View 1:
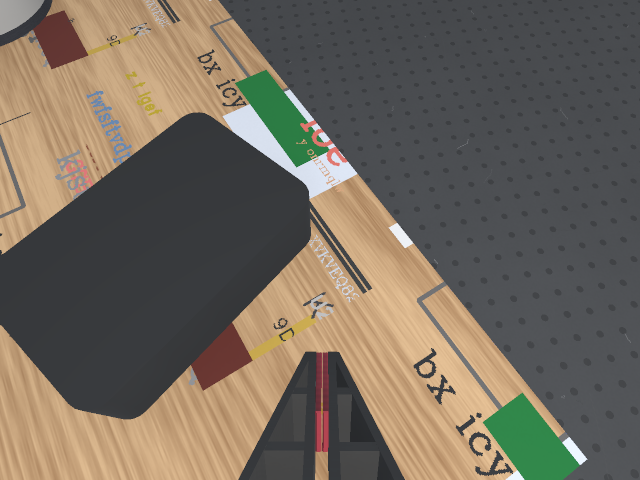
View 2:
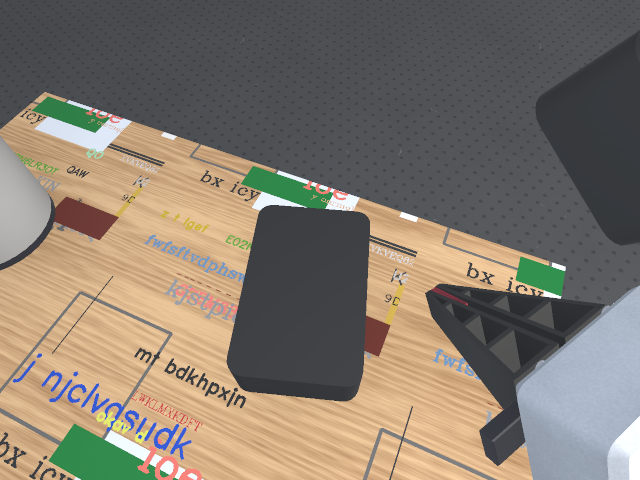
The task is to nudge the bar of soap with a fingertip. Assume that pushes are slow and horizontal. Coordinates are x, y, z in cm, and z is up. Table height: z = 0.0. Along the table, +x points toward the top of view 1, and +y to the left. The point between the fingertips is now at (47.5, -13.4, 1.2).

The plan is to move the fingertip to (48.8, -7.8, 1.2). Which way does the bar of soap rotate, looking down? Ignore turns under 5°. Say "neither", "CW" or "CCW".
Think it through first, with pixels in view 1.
The push goes from (322, 370) to (143, 328).
In view 1, it goes mostly left.
The center of mass is at (165, 254).
The push's line passes below the center of mass.
Pushing left, below the center of mass, turns it clockwise.
Answer: CW

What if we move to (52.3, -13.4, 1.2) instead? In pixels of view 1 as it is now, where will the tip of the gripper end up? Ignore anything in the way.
(321, 229)

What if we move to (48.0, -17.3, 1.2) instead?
(451, 354)

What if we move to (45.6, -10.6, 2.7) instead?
(210, 437)
